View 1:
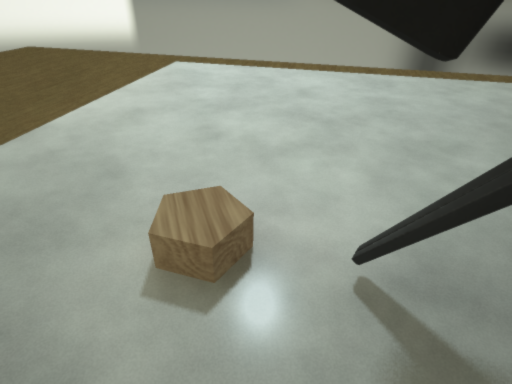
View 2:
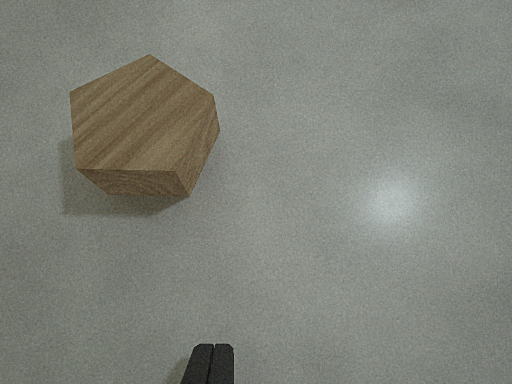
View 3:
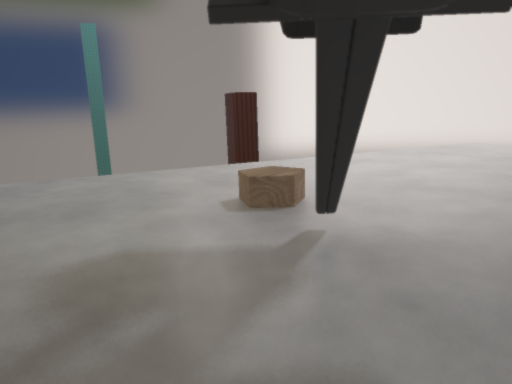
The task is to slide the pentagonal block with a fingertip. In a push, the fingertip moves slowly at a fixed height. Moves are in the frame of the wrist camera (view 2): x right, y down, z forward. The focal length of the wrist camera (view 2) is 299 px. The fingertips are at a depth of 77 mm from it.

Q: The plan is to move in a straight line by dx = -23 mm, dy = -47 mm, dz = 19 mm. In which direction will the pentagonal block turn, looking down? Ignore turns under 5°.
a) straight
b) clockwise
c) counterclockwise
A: a

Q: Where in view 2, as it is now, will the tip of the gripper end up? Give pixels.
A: [152, 172]

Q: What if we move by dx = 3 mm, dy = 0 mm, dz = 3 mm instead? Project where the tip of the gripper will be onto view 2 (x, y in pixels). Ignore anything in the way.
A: [226, 342]

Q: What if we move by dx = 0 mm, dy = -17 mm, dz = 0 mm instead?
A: [214, 281]
